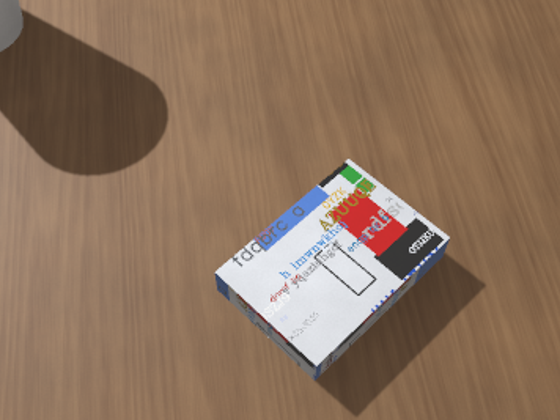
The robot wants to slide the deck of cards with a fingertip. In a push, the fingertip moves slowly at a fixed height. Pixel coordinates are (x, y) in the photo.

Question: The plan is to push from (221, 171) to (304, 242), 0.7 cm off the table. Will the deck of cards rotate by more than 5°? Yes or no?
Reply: No
